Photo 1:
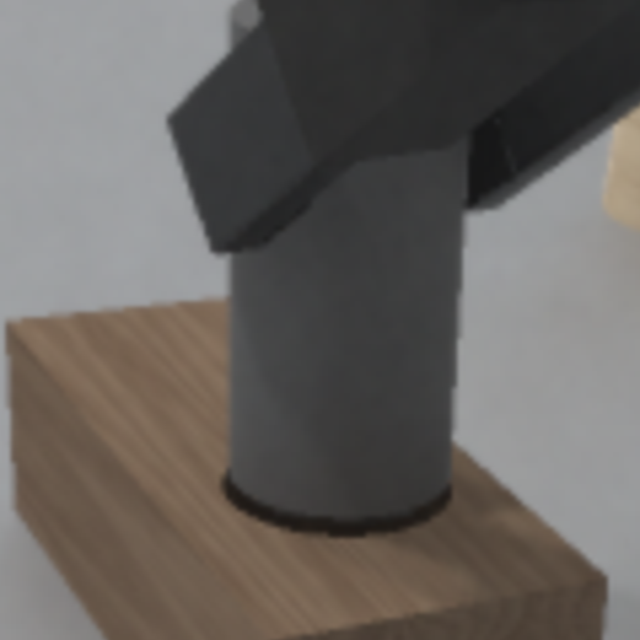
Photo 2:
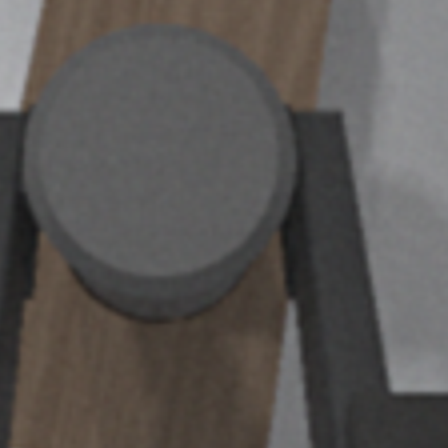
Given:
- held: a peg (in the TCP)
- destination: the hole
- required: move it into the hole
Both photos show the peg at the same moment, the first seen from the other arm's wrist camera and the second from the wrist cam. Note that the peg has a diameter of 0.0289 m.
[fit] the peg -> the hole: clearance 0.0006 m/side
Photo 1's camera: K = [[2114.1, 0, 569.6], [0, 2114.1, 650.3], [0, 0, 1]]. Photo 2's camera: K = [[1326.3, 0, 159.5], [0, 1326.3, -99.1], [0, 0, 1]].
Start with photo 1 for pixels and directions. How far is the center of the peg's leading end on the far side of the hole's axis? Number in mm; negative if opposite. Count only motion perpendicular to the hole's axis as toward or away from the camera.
0.3
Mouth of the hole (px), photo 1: (337, 485)
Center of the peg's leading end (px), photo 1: (339, 482)
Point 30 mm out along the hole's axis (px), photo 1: (344, 265)
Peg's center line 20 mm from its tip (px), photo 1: (343, 339)
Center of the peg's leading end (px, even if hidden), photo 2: (161, 217)
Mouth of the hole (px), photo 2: (158, 218)
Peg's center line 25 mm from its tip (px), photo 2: (160, 196)
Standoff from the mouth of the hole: 0.2 mm
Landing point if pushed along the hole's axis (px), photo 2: (161, 217)
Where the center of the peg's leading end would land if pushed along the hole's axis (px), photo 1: (339, 484)
